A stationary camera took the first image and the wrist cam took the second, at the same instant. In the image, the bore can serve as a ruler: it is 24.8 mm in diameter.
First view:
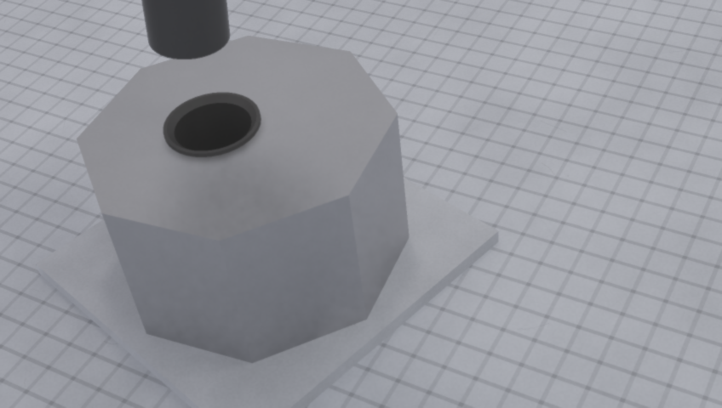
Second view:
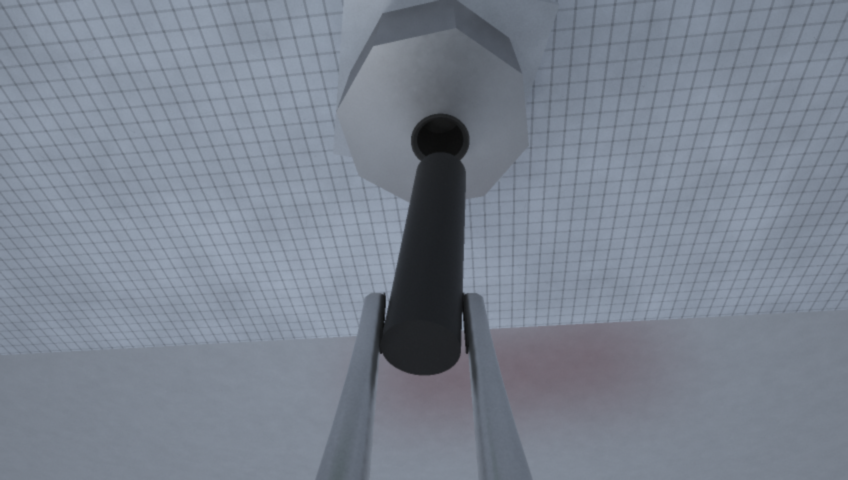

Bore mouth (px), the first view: (211, 121)
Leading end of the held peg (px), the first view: (189, 36)
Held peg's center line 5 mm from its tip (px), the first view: (187, 22)
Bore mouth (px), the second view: (440, 142)
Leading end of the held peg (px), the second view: (441, 175)
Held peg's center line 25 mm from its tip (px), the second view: (437, 202)
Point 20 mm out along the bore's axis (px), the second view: (440, 161)
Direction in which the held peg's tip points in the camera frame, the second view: [0.08, -0.58, 0.81]
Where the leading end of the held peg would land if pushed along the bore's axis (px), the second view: (440, 142)
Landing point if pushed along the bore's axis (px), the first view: (210, 121)
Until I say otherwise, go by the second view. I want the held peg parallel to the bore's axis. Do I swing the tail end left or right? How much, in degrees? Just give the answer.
4° right
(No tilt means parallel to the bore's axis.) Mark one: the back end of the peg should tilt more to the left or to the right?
right
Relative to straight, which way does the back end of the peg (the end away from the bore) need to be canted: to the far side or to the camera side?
Far side
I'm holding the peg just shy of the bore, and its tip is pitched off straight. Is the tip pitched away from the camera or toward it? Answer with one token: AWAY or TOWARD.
AWAY
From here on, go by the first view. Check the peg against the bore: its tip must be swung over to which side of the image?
Right
